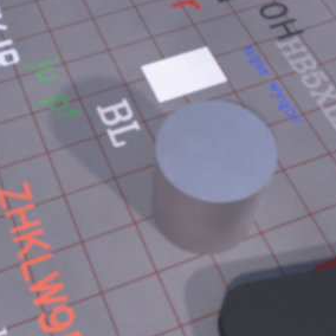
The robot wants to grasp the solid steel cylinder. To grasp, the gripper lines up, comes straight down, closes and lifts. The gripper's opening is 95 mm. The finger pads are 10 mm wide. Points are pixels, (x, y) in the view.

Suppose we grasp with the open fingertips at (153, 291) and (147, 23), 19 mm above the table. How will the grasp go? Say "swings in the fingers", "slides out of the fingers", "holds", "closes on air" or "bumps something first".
slides out of the fingers
